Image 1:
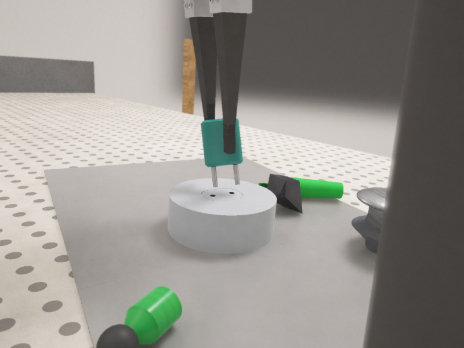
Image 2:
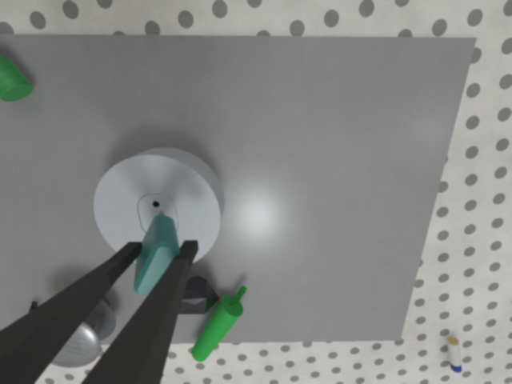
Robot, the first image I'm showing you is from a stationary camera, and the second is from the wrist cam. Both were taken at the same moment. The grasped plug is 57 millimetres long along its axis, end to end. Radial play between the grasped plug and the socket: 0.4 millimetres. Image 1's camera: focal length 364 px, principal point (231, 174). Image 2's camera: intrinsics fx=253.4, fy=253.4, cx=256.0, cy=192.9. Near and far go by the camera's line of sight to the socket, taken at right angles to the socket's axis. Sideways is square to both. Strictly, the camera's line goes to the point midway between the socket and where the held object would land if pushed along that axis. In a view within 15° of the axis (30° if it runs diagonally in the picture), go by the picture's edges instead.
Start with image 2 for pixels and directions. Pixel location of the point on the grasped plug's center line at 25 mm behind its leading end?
(156, 241)

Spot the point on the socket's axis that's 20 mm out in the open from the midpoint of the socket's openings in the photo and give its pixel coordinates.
(147, 228)

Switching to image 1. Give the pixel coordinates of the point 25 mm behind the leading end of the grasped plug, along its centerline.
(223, 157)

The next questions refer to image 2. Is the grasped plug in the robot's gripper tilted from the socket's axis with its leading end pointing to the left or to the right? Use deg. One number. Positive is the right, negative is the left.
-15

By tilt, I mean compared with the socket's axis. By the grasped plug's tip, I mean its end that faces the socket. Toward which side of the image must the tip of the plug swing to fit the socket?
Right

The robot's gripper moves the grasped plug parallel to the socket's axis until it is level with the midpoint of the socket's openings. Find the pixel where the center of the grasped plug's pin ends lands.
(158, 220)

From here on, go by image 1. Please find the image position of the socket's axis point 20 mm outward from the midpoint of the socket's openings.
(223, 171)

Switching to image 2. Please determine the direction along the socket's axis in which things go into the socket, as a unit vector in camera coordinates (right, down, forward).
[-0.02, -0.33, 0.94]

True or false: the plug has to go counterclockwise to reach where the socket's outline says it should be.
True.

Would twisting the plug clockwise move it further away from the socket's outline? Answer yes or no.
Yes

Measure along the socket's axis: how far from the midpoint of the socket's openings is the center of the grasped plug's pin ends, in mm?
7 mm

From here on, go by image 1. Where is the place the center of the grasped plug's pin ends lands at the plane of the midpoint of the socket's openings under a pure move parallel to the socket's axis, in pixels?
(226, 193)

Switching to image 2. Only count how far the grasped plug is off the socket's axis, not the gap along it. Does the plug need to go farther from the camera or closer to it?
Closer to the camera, by 3 mm.

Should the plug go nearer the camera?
Yes

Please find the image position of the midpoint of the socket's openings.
(158, 216)

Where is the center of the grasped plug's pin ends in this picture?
(155, 225)

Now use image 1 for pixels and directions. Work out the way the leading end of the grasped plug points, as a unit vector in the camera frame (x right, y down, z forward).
[0.11, 0.99, -0.02]

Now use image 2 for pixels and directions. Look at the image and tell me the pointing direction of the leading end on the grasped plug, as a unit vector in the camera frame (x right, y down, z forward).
[-0.36, -0.31, 0.88]

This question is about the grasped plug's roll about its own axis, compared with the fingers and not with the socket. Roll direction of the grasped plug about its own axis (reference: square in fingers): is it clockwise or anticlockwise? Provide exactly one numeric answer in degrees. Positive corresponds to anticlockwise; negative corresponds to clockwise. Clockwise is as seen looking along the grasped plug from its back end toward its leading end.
-32

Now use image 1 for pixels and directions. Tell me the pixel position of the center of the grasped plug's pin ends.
(226, 186)

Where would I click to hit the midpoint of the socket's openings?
(222, 194)

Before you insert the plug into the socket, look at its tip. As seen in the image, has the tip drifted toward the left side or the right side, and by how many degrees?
The right side, 10 degrees

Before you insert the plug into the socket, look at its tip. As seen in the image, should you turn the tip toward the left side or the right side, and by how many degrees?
The left side, 10 degrees
